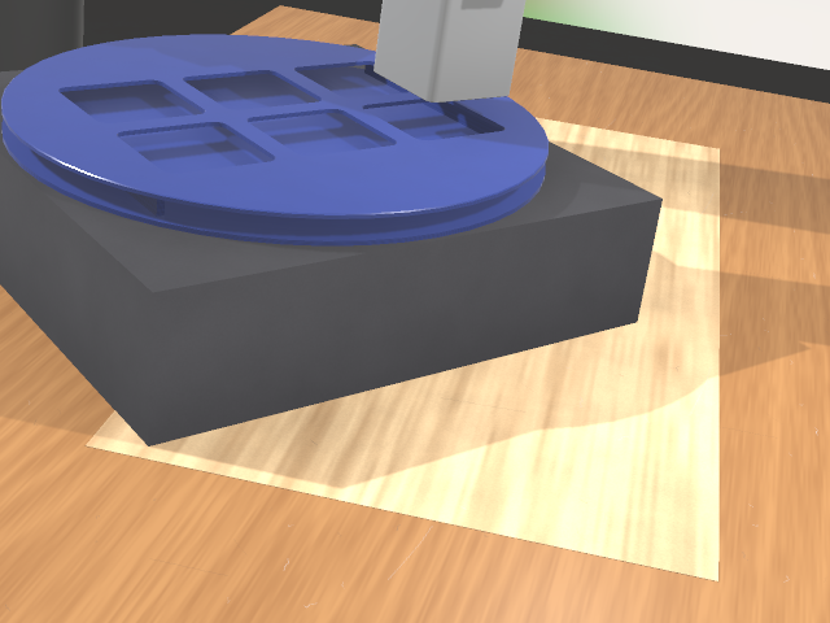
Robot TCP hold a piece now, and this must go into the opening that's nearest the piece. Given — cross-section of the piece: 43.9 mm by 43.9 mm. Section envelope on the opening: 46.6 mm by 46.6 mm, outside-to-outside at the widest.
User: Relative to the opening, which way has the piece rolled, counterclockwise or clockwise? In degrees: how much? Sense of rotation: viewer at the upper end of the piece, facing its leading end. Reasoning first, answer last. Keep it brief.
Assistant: Across its leading end, its midline runs from x=399, y=86 to x=481, y=79
Matched to the opening, that would run from x=399, y=86 to x=481, y=79
So it's rolled about 0°
Answer: 0°

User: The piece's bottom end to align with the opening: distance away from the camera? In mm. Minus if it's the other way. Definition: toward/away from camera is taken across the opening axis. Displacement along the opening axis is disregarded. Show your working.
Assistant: Leading end at x=441, y=83, opening at x=433, y=117
Gap along the axis ≈ 12.8 mm
Pushed straight in, it lands at x=437, y=111
Its miss has a component of 6.5 px away from the camera
Scale that way ≈ 0.72 px/mm
Offset = 6.5 / 0.72 = 9.0 mm
Answer: -9.0

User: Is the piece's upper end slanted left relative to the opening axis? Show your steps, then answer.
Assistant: Leading end at x=441, y=83
30 mm back along its center line: x=451, y=13
If it were straight, that would be at x=449, y=13
The difference has a component of 1.9 px right
At about 2.4 px/mm, that's 1.9 / 2.4 = 0.8 mm
Its upper end leans asin(0.8 / 30) = 2° that way, so its leading end points left
Answer: no

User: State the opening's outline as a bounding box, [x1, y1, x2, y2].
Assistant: [357, 96, 510, 141]

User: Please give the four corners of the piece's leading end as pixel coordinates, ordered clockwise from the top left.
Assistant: x=370, y=70, x=450, y=64, x=512, y=96, x=430, y=103

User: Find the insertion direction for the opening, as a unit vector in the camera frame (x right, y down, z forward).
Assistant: [-0.11, 0.89, 0.44]

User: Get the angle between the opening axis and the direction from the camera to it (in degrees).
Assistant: 72

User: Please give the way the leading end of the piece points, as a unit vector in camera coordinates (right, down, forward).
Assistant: [-0.14, 0.89, 0.44]

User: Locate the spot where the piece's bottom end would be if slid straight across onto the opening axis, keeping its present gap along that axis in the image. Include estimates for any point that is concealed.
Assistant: x=436, y=88

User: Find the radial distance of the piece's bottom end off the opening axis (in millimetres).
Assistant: 9.2
